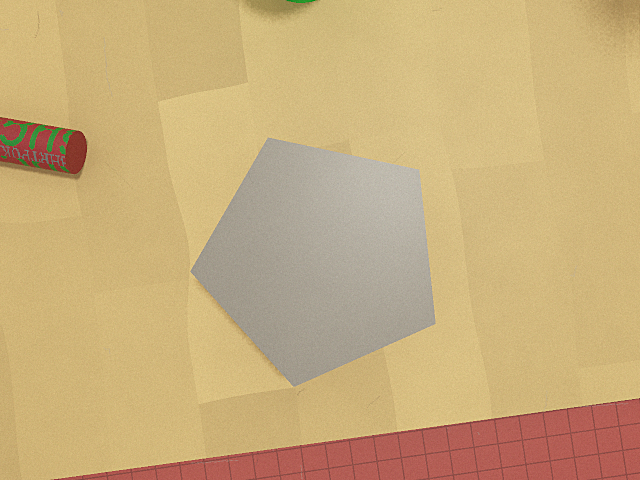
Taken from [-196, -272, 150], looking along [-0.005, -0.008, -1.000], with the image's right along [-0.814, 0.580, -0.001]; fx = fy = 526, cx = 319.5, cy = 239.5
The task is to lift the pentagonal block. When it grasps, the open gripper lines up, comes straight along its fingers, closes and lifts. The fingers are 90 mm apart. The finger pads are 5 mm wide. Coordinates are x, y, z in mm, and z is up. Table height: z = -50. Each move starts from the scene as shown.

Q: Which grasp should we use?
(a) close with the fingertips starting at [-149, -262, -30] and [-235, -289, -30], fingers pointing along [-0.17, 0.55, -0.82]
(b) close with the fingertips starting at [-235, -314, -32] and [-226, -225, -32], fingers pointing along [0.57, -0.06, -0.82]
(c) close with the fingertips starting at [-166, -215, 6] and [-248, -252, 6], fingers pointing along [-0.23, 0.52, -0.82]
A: (a)

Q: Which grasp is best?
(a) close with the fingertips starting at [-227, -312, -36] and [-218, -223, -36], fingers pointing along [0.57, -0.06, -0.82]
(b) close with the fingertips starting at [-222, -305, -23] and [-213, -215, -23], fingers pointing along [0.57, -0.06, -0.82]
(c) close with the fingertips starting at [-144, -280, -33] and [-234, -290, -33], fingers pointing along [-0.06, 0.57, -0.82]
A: (c)

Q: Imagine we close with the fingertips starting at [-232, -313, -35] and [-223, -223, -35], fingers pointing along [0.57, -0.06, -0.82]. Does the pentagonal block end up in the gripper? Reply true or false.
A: false

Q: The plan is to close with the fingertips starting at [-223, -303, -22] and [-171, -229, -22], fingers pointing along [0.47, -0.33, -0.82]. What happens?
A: It's held firmly, and lifts cleanly.

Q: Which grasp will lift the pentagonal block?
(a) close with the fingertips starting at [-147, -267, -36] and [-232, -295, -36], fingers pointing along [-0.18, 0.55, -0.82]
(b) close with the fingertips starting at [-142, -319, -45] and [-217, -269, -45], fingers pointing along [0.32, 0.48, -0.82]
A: (a)

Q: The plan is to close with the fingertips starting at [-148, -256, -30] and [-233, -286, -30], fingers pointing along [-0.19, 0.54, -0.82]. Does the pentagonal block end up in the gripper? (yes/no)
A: yes

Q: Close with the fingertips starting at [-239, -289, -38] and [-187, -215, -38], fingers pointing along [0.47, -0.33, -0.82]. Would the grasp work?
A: Yes
